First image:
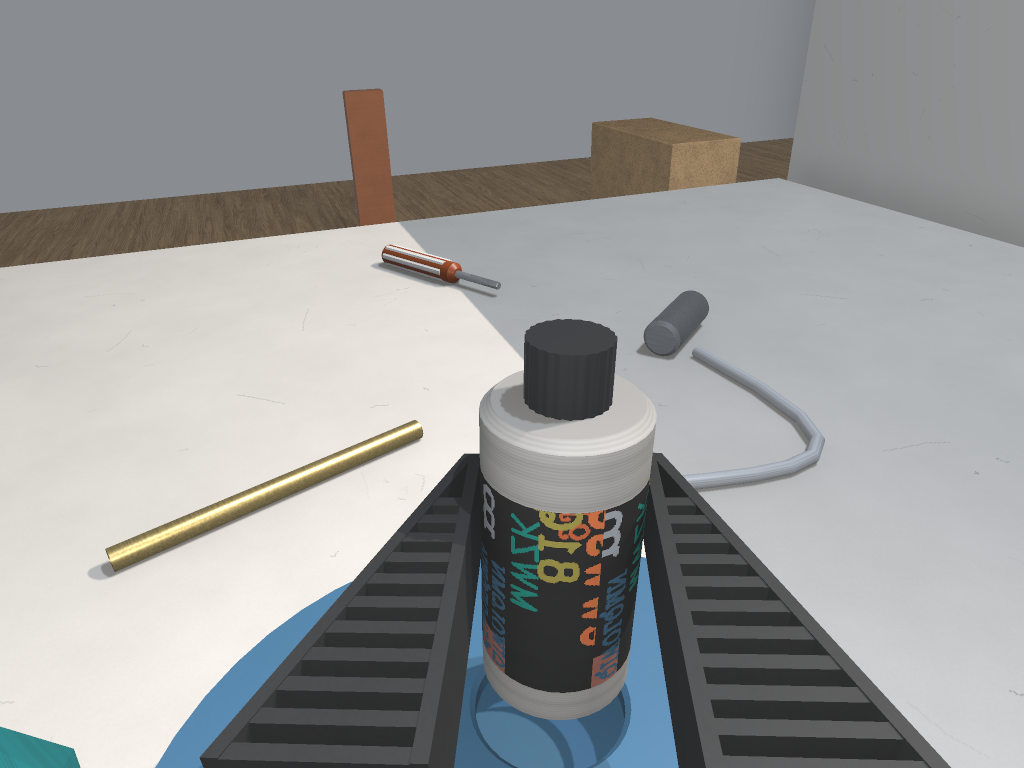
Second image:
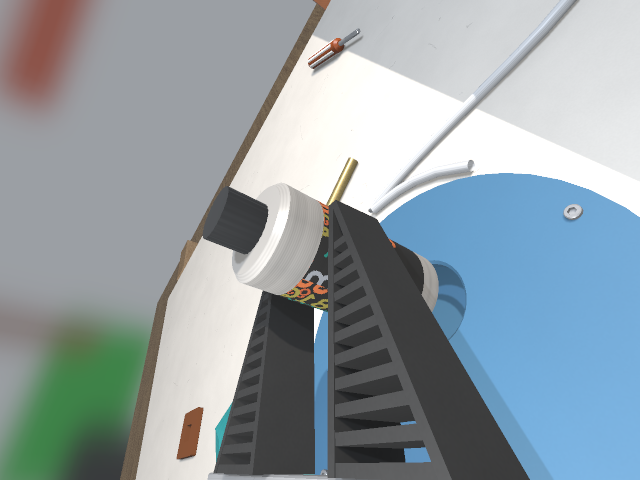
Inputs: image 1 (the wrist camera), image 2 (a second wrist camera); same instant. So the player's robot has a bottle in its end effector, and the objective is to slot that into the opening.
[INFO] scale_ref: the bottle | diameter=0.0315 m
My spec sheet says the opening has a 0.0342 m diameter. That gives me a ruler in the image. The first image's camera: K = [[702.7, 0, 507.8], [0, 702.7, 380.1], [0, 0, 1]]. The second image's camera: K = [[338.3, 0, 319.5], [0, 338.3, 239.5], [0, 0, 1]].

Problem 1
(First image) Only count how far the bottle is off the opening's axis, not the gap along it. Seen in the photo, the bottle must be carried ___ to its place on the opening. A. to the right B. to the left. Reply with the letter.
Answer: B
